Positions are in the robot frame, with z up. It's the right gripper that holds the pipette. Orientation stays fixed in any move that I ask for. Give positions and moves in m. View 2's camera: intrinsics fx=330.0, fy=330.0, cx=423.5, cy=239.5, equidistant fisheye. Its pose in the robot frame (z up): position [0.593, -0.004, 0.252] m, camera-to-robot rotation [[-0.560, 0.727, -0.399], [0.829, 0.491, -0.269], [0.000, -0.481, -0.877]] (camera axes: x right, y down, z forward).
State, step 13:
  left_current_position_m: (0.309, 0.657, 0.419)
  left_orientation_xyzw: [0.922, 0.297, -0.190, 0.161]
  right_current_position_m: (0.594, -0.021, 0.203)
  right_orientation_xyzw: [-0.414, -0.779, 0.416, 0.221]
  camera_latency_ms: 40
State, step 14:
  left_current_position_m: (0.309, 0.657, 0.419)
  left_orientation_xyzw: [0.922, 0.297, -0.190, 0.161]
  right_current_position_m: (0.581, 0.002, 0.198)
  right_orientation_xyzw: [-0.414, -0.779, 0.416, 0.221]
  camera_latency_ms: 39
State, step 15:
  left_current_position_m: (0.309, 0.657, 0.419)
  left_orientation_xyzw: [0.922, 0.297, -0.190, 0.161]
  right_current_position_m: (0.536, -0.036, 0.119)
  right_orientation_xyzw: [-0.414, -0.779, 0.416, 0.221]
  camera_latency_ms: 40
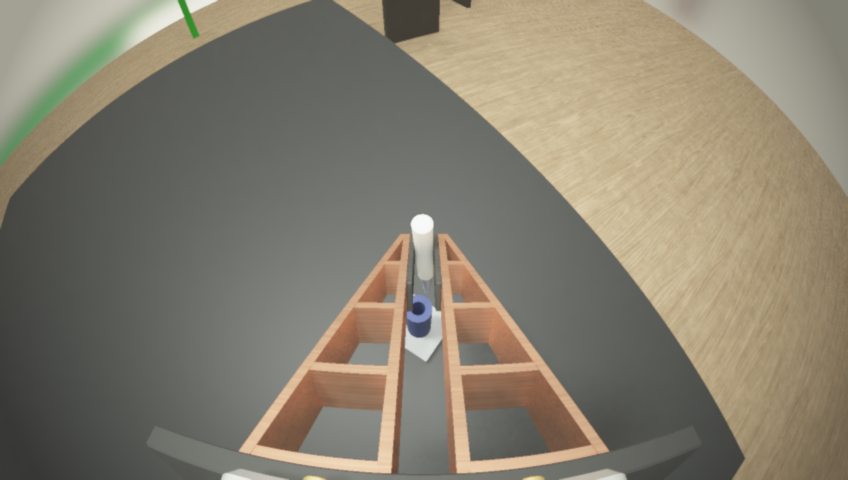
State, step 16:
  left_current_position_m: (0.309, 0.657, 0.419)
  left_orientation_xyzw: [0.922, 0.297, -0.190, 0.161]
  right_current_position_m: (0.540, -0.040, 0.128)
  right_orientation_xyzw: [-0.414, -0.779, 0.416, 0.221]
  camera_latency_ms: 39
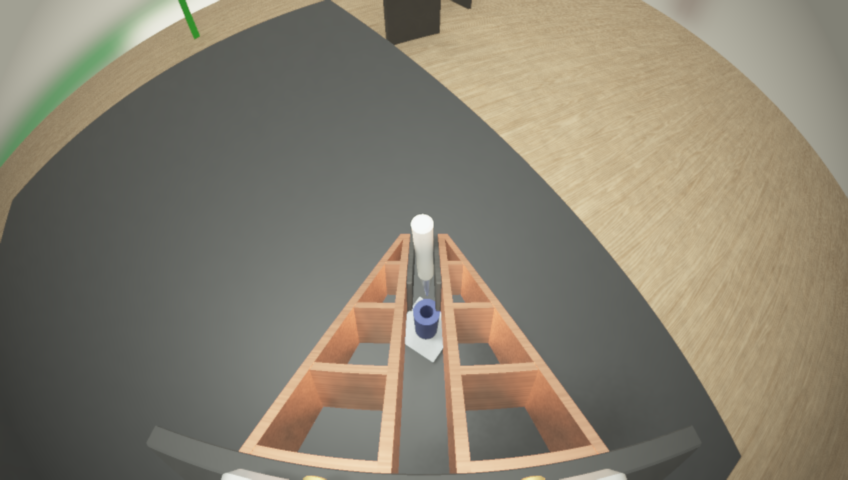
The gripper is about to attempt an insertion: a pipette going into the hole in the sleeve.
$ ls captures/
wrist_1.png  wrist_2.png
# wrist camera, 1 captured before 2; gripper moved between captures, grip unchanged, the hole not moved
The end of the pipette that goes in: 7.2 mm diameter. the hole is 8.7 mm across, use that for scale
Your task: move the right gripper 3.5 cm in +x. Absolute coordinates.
(0.575, -0.040, 0.128)
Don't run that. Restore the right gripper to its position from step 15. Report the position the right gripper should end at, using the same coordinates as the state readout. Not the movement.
(0.536, -0.036, 0.119)
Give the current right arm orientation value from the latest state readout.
[-0.414, -0.779, 0.416, 0.221]
